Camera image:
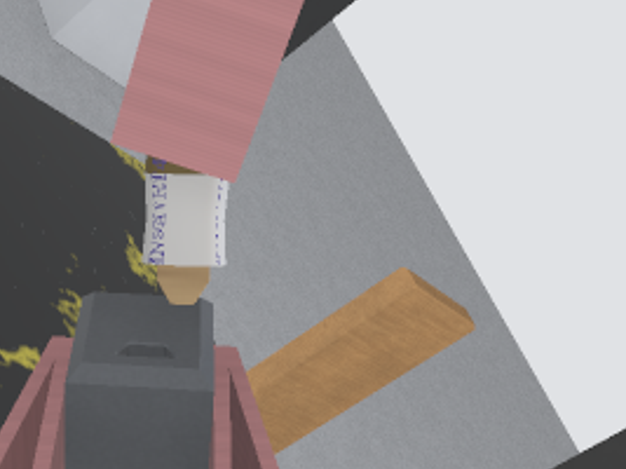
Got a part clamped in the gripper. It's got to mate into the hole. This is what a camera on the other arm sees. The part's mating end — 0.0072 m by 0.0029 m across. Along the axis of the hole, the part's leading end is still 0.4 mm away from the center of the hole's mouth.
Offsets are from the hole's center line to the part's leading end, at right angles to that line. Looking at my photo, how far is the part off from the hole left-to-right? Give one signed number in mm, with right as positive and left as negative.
+4.4 mm
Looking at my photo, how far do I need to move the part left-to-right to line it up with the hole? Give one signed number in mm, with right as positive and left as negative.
-4.4 mm
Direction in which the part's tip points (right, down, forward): [-0.02, 0.99, 0.17]
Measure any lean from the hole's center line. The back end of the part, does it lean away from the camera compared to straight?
Yes
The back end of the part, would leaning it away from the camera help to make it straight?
No
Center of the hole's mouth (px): (146,349)
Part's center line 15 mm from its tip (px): (186,193)
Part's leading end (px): (182,303)
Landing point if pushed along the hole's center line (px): (181,306)
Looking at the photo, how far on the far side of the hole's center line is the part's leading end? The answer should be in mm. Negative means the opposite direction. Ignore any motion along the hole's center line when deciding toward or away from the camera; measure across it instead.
12.2
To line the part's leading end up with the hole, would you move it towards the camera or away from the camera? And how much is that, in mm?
Towards, 12.2 mm
